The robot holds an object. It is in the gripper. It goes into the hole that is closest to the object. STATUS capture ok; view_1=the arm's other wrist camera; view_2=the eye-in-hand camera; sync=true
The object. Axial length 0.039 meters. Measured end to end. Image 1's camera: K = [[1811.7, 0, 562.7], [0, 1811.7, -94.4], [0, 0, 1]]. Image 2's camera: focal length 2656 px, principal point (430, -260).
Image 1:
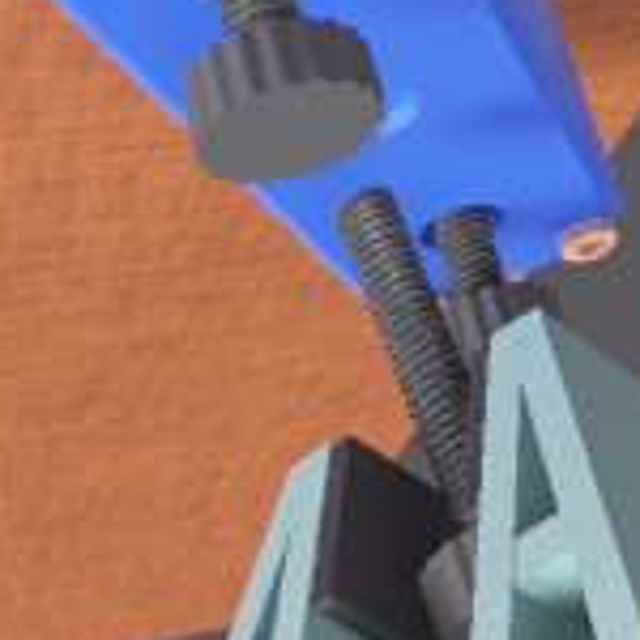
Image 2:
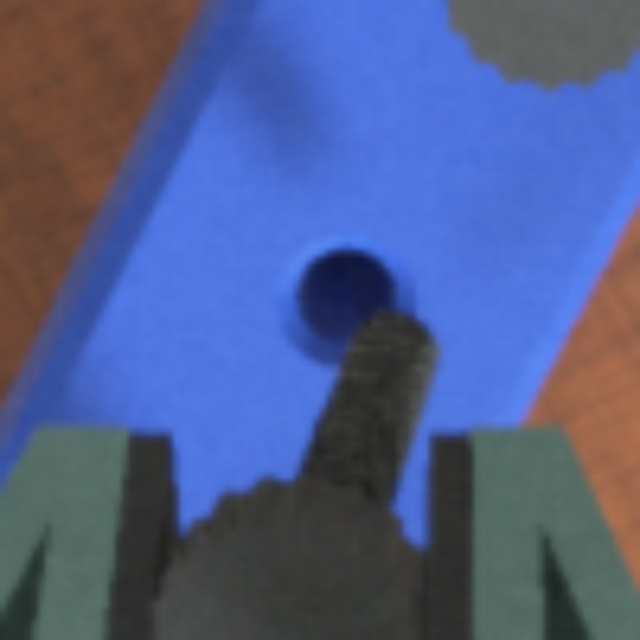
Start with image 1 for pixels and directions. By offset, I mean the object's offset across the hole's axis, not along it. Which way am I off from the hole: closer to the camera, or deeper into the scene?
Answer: Deeper into the scene.
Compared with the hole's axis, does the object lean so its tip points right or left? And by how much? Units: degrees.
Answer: left, 5.8°
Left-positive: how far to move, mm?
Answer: -2.9 mm
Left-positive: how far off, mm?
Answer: 2.9 mm
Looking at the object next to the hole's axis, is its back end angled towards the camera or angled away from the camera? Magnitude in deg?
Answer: towards, 4.7°
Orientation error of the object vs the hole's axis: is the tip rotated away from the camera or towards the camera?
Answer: away
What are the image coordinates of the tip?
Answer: (362, 204)
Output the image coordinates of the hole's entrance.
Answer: (370, 114)
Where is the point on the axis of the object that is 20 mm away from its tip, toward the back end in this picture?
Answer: (441, 397)
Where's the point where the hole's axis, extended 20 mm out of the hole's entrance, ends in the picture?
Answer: (427, 312)
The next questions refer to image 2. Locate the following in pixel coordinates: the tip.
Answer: (395, 350)
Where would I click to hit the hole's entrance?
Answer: (346, 302)
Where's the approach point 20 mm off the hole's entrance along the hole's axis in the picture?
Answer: (335, 427)
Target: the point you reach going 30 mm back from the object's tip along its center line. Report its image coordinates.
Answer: (315, 568)
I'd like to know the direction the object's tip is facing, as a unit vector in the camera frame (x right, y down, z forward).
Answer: [0.13, -0.16, 0.98]
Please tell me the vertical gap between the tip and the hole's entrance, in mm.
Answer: 7.5 mm
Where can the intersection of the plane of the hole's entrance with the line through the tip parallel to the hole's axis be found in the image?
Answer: (396, 307)
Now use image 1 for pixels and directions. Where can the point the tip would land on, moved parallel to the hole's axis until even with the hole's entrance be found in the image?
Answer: (343, 133)
